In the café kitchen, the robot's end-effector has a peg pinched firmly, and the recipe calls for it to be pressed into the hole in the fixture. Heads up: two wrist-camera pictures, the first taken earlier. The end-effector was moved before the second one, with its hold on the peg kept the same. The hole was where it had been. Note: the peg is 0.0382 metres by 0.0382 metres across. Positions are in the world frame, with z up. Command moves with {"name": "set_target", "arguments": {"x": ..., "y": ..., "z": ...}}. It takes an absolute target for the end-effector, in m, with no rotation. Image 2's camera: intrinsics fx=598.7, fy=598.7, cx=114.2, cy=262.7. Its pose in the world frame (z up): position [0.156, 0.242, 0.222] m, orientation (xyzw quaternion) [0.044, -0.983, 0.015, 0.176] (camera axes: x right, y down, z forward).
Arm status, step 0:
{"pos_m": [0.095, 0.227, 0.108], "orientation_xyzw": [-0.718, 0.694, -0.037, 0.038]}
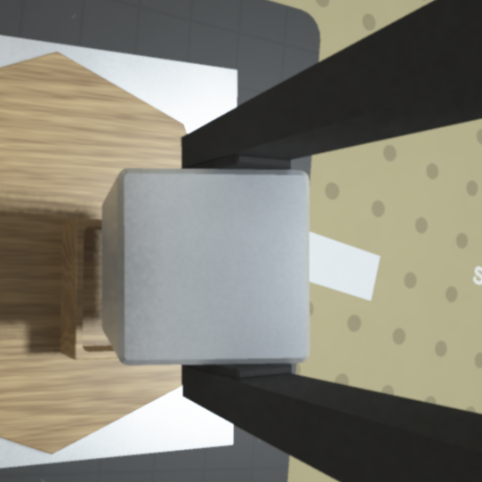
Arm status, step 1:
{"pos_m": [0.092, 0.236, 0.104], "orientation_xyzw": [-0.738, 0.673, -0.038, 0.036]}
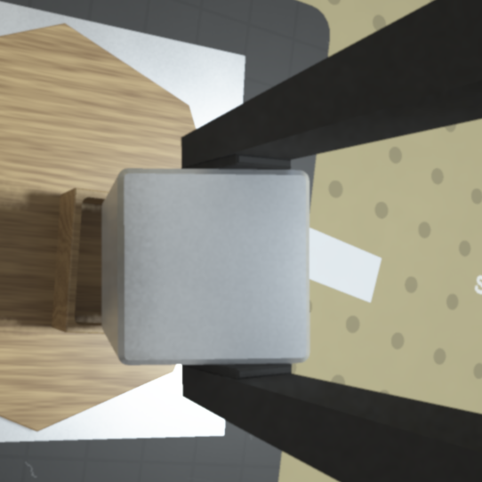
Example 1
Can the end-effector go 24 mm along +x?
{"name": "set_target", "arguments": {"x": 0.116, "y": 0.236, "z": 0.104}}
